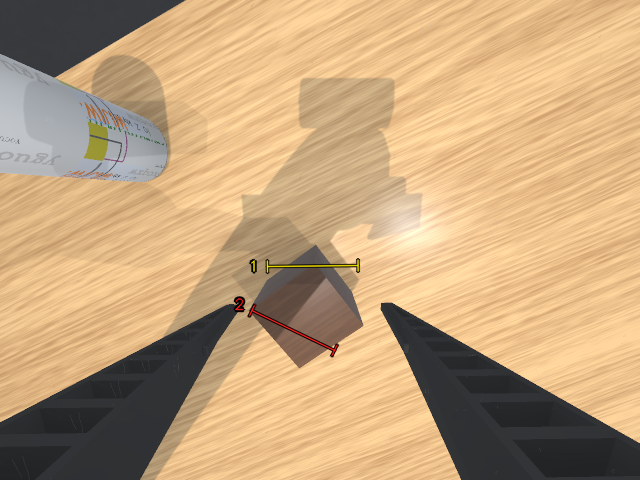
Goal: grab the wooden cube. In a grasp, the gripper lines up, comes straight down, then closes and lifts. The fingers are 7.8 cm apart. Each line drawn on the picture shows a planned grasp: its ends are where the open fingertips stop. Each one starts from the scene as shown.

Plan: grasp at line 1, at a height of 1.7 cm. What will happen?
It slips out as the fingers close.

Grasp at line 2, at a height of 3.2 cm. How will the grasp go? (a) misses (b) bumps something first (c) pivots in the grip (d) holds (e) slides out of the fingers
e
